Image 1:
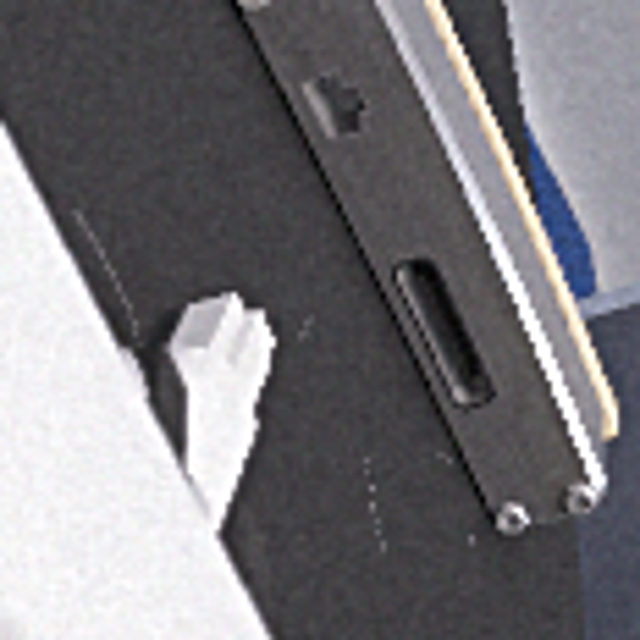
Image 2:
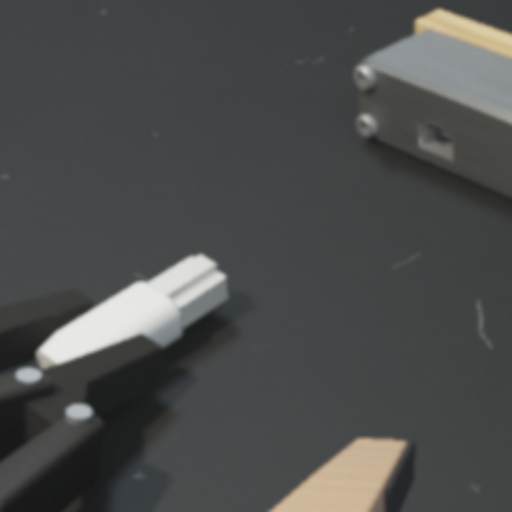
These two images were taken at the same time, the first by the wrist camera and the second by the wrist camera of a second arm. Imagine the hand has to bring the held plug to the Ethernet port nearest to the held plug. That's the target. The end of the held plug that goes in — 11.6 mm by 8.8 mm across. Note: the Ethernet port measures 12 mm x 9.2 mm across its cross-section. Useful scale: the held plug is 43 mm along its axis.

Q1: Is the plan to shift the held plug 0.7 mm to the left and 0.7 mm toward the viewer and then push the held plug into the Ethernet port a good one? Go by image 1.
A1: Not yet. That move goes the wrong way. Swing the held plug's rear end 2.3° toward the viewer, pivoting on its leading end. Turn it 4.2° anticlockwise, as seen from its rear end. Shift the held plug 0.7 mm to the right and 0.7 mm toward the viewer. Then guide it straight in.
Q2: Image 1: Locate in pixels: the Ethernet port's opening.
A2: [333, 107]
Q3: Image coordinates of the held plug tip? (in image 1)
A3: [230, 334]
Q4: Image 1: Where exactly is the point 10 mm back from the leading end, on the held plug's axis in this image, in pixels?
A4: [211, 376]
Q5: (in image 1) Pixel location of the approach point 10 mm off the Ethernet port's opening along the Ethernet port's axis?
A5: [325, 127]
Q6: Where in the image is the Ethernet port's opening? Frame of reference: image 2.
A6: [435, 142]
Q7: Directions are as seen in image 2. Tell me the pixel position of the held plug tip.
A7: [210, 276]
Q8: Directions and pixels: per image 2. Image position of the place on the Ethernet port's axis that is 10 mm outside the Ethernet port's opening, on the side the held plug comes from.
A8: [412, 156]
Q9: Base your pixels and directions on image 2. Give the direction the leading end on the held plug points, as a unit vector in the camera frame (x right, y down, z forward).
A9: [0.58, -0.44, 0.68]
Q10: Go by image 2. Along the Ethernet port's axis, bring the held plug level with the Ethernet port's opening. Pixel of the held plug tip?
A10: [435, 145]
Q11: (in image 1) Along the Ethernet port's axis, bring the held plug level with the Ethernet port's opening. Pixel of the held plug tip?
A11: [328, 109]
